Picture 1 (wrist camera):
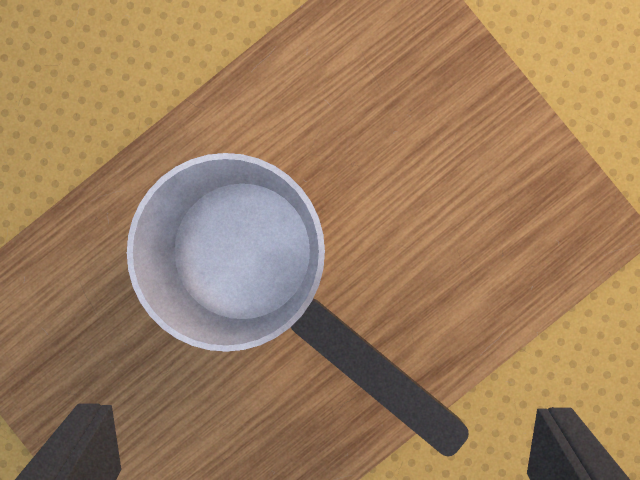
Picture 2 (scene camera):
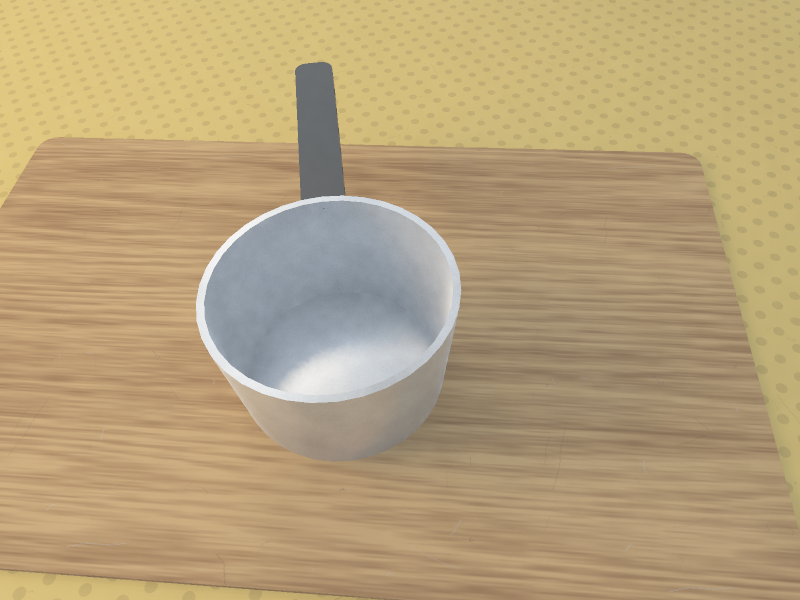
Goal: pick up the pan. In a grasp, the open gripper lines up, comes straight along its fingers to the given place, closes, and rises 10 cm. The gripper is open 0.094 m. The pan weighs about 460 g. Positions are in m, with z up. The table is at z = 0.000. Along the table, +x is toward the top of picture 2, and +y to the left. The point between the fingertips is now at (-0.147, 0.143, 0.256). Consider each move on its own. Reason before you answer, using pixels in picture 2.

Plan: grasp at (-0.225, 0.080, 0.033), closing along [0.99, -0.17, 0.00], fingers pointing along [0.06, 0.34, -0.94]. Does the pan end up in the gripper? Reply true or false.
Open fingertips: (427, 434) and (454, 268)
Their height above the table: 0.033 m
Way in: clear.
The fingers overlap it by 0.033 m from their tips.
They only catch its edge, so the first finger pushes it aside.
Answer: false

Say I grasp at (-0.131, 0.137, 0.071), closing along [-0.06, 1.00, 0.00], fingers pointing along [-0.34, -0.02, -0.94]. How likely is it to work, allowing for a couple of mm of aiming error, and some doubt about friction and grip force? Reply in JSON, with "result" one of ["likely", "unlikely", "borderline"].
Open fingertips: (231, 157) and (416, 144)
Their height above the table: 0.071 m
Way in: clear.
Between the pads: nothing. They close 0.006 m short of it.
Answer: {"result": "unlikely"}
